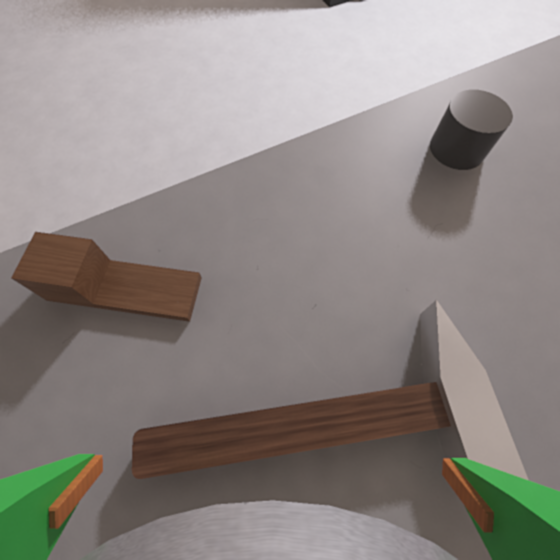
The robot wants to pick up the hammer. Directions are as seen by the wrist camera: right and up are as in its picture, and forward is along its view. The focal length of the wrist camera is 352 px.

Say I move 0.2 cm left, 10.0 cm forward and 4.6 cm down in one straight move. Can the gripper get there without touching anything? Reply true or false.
false
